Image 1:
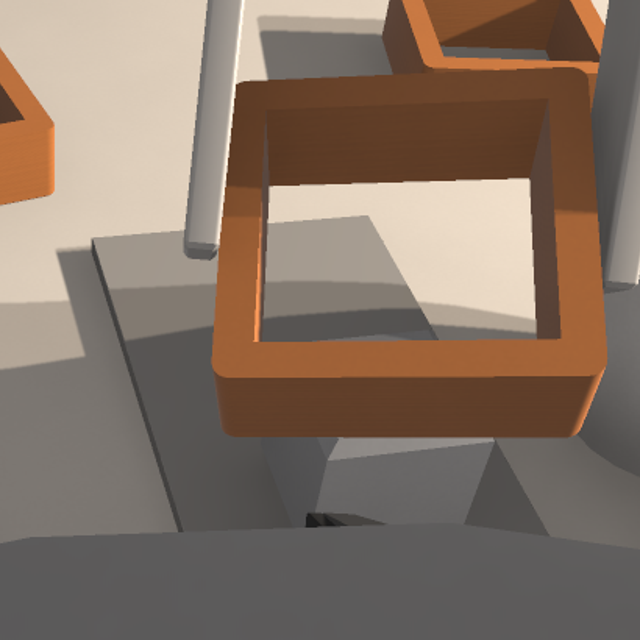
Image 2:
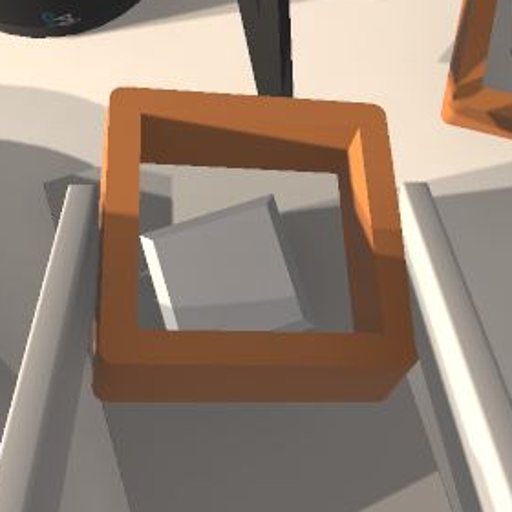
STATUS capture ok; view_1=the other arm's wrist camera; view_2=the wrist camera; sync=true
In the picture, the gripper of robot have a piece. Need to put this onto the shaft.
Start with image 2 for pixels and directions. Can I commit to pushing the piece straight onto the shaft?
Not yet. Tilt the piece's back end 8° left and 19° down in the image, pivoting on its leading end. Twist it 17° counterclockwise, as seen from its back end. Then guide it straight on.
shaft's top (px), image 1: (385, 382)
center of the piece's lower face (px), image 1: (397, 289)
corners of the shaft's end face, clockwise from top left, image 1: (295, 343), (428, 329), (480, 423), (338, 439)
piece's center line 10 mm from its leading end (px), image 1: (401, 243)
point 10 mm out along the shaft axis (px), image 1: (399, 328)
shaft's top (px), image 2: (227, 279)
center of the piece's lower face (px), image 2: (240, 263)
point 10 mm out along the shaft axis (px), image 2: (228, 272)
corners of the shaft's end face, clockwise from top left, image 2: (152, 240), (266, 204), (303, 318), (186, 358)
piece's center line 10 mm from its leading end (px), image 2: (251, 235)
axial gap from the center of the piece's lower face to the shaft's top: 17.0 mm
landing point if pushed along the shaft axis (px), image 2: (238, 275)
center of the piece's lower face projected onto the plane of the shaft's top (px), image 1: (372, 384)
